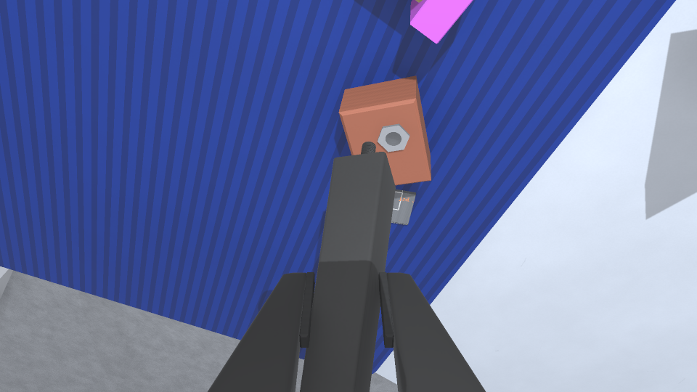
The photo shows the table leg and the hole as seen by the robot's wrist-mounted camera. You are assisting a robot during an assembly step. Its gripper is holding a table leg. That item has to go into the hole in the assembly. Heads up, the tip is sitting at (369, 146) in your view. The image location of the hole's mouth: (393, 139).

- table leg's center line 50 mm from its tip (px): (355, 242)
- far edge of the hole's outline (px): (392, 145)
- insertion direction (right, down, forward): [0.12, -0.63, 0.77]
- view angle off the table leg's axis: 41°
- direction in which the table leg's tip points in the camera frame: [0.12, -0.73, 0.67]
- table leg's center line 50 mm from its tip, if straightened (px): (356, 228)
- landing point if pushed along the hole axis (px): (373, 117)
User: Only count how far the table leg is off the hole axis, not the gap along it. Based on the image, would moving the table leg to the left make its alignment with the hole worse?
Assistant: Yes
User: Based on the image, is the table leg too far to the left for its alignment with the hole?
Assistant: Yes
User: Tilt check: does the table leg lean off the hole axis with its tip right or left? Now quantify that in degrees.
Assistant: 0°
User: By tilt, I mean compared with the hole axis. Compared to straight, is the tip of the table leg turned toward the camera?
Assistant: Yes
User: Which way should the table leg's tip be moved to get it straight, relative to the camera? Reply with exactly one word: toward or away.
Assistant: away
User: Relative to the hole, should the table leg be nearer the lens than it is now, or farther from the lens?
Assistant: Farther
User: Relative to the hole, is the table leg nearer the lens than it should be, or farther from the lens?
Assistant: Nearer
